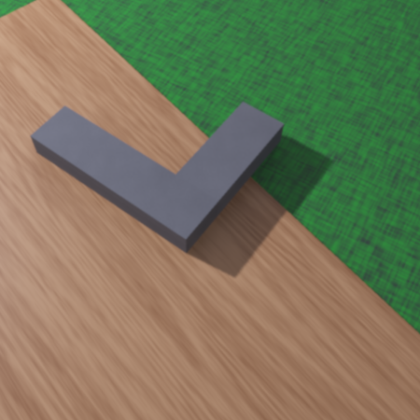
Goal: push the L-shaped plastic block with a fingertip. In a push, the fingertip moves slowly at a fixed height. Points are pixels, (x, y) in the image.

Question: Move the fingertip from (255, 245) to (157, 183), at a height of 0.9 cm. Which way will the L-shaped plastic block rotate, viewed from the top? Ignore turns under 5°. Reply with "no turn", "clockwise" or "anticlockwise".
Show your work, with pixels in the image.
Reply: In the image, it goes mostly left.
The center of mass is at (162, 168).
The push's line passes below the center of mass.
Pushing left, below the center of mass, turns it clockwise.
Answer: clockwise
